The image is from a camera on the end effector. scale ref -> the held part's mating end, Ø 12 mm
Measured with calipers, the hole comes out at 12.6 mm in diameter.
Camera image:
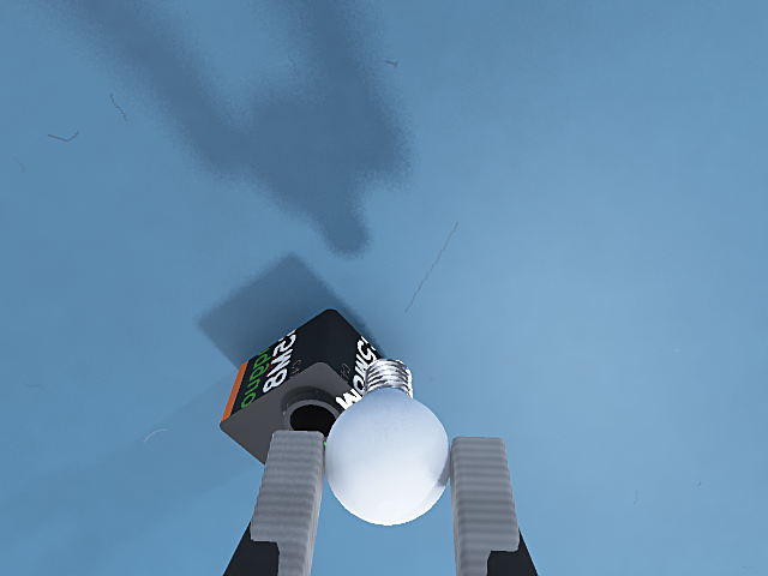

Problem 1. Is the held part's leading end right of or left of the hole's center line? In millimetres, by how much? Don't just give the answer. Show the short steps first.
Leading end at x=387, y=375, hole at x=313, y=422
Gap along the axis ≈ 2.5 mm
Pushed straight in, it lands at x=387, y=369
Its miss has a component of 67.5 px right
Scale that way ≈ 3.87 px/mm
Offset = 67.5 / 3.87 = 17.4 mm
=> 17.4 mm right

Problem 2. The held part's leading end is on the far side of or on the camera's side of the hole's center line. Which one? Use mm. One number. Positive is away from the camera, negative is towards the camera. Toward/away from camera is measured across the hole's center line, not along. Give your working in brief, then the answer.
Leading end at x=387, y=375, hole at x=313, y=422
Gap along the axis ≈ 2.5 mm
Pushed straight in, it lands at x=387, y=369
Its miss has a component of 61.2 px towards the camera
Scale that way ≈ 2.9 px/mm
Offset = 61.2 / 2.9 = 21.1 mm
=> -21.1

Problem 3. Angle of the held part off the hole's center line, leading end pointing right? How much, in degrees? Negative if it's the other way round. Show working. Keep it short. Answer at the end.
Leading end at x=387, y=375
30 mm back along its center line: x=387, y=466
If it were straight, that would be at x=382, y=469
The difference has a component of 4.4 px right
At about 4.82 px/mm, that's 4.4 / 4.82 = 0.9 mm
Its back end leans asin(0.9 / 30) = 2° that way, so its leading end points left
=> -2

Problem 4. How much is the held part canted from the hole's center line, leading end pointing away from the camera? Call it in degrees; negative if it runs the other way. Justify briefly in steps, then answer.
Leading end at x=387, y=375
30 mm back along its center line: x=387, y=466
If it were straight, that would be at x=382, y=469
The difference has a component of 3.9 px towards the camera
At about 3.36 px/mm, that's 3.9 / 3.36 = 1.2 mm
Its back end leans asin(1.2 / 30) = 2° that way, so its leading end points away from the camera
=> 2

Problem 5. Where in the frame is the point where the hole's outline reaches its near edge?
x=314, y=404

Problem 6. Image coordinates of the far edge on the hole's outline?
x=311, y=438

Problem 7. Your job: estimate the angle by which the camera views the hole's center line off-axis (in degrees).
45

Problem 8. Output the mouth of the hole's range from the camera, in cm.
17.6 cm
